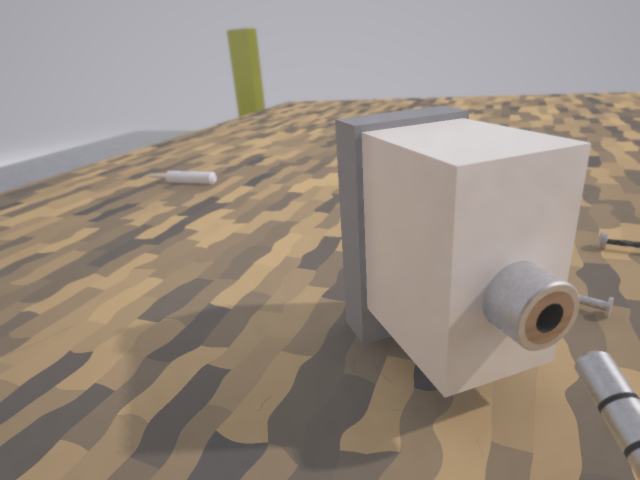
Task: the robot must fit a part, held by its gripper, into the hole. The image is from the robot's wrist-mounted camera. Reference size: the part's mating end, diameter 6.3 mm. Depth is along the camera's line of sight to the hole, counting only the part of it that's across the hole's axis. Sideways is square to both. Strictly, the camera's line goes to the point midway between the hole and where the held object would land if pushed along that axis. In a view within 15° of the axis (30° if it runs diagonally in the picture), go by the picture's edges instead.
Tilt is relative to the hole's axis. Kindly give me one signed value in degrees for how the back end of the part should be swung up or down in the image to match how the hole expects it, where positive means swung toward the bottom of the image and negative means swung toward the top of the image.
-23°
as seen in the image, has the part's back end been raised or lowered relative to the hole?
it's been lowered.
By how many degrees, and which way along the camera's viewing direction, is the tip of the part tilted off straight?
4° away from the camera
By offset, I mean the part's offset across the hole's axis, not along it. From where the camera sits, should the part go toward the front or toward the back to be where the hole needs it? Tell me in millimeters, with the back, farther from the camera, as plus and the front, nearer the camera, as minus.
-1.6 mm
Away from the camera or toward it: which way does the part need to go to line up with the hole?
toward
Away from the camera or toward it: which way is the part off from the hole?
away
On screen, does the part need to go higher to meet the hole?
Yes
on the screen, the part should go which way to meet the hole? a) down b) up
b
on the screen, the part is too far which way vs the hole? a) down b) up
a
